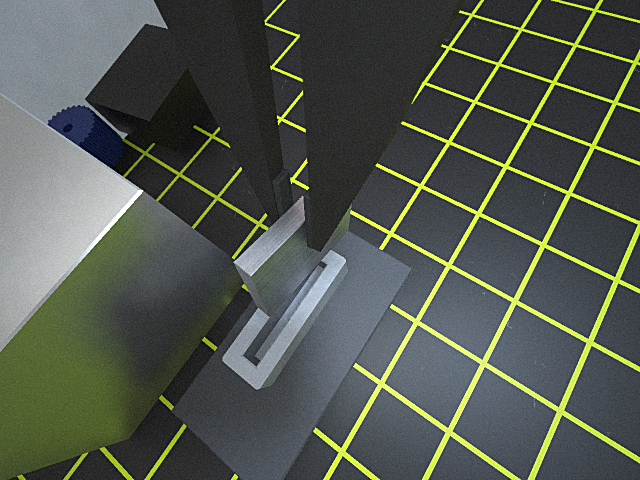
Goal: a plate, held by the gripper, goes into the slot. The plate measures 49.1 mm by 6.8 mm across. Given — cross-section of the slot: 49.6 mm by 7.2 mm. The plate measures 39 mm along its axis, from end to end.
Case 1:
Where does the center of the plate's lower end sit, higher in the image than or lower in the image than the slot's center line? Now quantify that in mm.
higher, 15.8 mm
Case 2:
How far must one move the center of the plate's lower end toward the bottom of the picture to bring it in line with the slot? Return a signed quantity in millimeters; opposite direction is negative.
15.8
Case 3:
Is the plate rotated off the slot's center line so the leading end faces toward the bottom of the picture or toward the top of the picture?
down
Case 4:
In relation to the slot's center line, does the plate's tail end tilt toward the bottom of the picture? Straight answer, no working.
no
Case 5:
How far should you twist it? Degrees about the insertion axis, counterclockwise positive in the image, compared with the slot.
+3.4
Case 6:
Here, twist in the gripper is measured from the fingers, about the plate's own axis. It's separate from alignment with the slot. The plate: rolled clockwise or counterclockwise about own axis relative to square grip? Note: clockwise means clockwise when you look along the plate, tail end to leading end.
clockwise
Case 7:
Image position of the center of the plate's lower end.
(305, 266)
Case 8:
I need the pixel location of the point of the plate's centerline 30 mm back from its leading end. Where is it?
(301, 226)
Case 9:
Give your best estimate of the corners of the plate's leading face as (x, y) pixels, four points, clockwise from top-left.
(335, 222), (348, 230), (270, 317), (257, 306)
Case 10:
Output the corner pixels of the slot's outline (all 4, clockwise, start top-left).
(313, 255), (326, 263), (255, 366), (242, 355)
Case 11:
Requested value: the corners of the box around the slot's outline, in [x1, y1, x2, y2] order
[242, 255, 326, 366]
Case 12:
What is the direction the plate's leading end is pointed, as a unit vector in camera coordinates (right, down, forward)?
[0.00, 0.50, 0.87]
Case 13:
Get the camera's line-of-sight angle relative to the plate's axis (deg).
25.4°
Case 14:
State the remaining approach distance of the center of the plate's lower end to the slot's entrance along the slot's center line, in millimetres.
6.3 mm
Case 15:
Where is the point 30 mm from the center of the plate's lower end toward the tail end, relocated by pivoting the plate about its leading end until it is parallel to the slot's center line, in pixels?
(289, 241)
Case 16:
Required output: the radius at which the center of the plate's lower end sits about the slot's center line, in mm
18.2 mm
